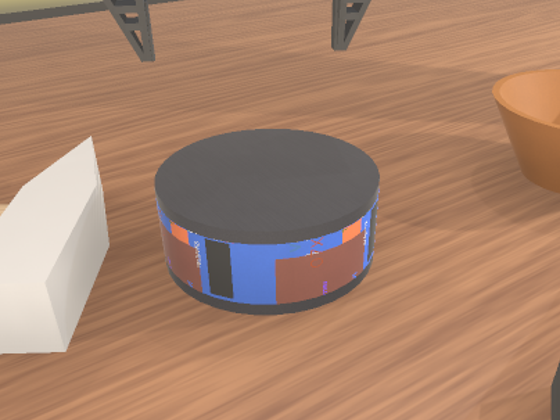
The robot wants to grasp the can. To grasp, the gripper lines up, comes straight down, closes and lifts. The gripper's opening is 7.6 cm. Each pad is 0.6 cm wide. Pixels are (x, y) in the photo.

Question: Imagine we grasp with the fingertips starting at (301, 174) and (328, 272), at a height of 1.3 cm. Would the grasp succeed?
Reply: No
